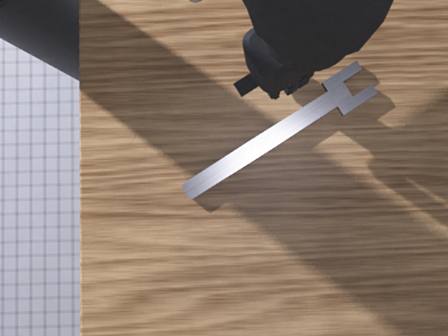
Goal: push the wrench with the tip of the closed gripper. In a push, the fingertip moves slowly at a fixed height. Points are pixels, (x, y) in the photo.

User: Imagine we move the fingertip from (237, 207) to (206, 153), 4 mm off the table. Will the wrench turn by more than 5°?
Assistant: Yes
